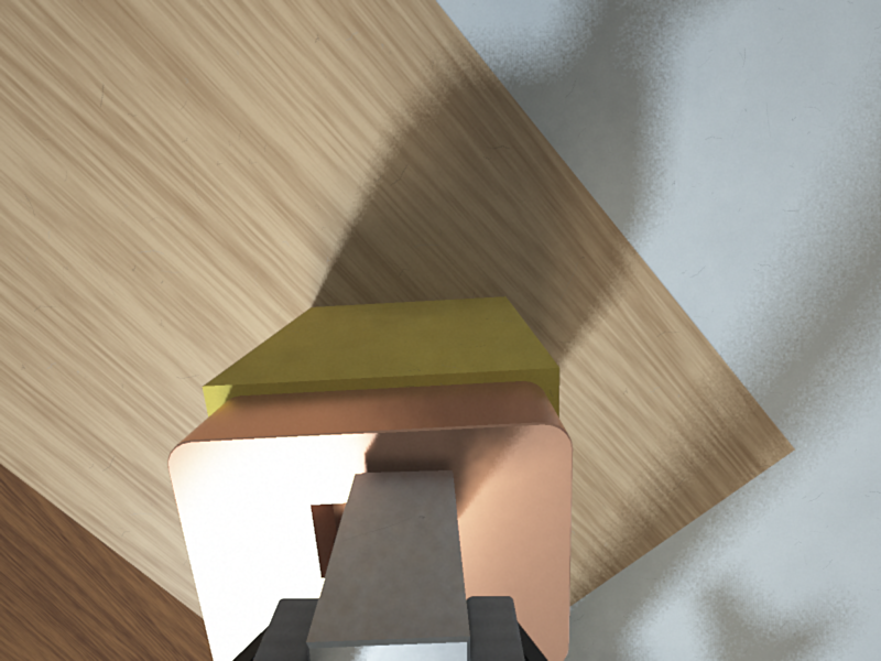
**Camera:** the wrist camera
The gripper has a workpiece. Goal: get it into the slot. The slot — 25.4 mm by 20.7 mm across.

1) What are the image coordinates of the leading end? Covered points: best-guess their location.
(405, 504)

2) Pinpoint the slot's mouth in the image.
(368, 539)

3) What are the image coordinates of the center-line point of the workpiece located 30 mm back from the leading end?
(396, 619)

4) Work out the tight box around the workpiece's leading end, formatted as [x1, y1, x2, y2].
[357, 471, 451, 535]

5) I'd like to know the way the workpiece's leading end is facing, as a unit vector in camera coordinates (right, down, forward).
[-0.03, -0.23, 0.97]

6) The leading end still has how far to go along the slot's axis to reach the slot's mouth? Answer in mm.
2.6 mm

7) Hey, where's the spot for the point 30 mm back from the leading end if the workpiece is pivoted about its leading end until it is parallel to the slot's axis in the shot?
(390, 622)

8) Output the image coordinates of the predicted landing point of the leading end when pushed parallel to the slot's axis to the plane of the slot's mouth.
(405, 496)

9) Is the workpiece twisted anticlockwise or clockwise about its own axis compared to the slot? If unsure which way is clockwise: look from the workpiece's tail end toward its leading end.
clockwise

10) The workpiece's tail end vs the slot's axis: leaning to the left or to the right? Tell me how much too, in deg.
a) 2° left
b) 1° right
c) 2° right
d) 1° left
c

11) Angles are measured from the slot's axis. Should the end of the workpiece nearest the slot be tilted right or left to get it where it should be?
right

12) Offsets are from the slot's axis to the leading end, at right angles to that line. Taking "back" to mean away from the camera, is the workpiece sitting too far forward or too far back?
too far forward

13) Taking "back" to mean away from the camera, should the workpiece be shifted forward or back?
back

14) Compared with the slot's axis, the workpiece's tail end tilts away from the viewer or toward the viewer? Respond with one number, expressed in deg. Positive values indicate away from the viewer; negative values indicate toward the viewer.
-1

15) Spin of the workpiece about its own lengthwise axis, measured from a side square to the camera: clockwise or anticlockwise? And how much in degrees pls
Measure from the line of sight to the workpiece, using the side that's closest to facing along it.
anticlockwise, 6°

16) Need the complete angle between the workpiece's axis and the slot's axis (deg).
2°
